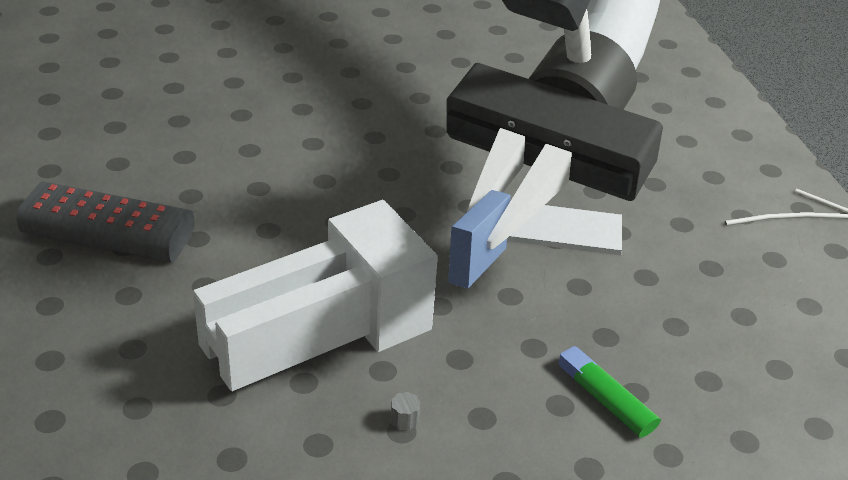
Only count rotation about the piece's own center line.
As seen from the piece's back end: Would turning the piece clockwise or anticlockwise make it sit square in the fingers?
Anticlockwise
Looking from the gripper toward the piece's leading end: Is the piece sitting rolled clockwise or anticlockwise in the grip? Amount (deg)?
5° clockwise
